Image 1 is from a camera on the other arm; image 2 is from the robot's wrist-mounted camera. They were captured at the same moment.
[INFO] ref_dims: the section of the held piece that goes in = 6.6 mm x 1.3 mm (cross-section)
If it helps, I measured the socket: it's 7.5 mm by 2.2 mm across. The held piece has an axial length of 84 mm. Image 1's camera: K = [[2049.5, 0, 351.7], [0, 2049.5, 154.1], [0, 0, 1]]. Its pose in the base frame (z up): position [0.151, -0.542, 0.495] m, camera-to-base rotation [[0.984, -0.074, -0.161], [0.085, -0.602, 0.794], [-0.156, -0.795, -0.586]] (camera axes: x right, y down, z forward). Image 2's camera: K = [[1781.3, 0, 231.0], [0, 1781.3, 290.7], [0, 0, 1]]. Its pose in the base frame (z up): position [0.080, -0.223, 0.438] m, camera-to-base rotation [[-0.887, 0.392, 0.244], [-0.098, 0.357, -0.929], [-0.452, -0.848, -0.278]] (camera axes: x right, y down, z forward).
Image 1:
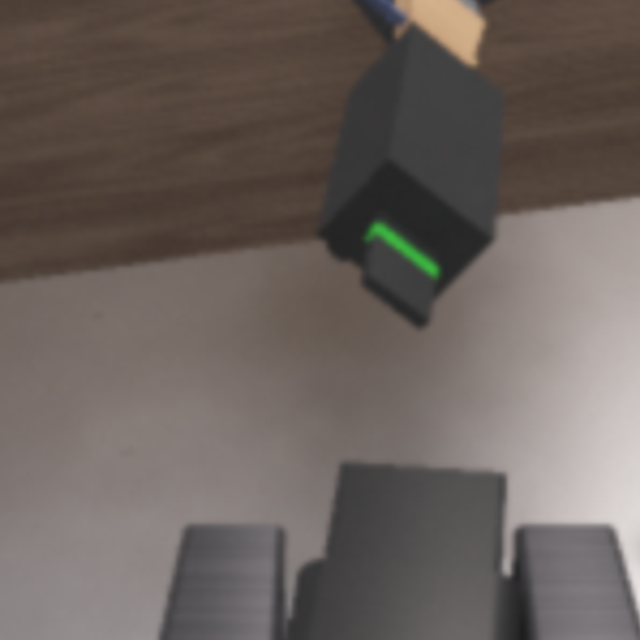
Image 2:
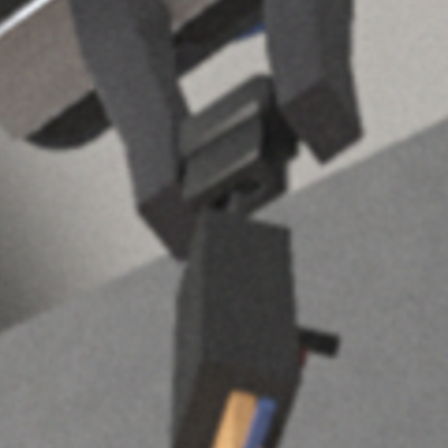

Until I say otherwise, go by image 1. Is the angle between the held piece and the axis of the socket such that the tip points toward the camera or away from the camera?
toward
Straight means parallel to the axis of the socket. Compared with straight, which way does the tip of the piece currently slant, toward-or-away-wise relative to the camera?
Toward the camera
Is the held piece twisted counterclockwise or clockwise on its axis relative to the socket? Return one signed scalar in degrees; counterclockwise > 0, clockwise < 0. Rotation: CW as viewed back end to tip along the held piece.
+38.8
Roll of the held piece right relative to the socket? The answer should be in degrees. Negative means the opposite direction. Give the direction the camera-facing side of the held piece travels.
+38.8
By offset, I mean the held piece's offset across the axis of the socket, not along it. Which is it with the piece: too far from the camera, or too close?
Too close to the camera, 4.8 mm.
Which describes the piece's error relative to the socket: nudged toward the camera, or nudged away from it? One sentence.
It's nudged toward the camera.
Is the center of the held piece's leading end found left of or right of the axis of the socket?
left
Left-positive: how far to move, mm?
-4.2 mm
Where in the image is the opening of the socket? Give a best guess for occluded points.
(423, 501)
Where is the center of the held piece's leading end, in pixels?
(395, 303)
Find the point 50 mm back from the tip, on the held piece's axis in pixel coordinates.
(431, 58)
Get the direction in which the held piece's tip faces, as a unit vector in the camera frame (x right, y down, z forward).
[-0.09, 0.44, -0.90]
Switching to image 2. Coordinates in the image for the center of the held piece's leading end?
(231, 215)
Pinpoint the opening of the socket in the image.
(235, 196)
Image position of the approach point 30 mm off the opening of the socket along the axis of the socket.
(228, 311)
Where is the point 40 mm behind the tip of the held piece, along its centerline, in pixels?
(234, 409)
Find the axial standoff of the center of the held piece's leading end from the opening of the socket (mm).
18.5 mm
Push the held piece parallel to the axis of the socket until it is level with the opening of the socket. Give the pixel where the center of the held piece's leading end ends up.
(236, 150)
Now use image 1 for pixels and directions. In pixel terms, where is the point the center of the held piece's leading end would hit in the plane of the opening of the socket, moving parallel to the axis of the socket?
(372, 441)
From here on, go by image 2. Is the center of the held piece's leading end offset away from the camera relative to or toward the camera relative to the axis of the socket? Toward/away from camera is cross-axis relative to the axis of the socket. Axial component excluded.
toward
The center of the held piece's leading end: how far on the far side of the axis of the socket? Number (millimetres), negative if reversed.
-6.4
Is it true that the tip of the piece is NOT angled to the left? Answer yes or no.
no
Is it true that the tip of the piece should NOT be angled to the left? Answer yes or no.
yes
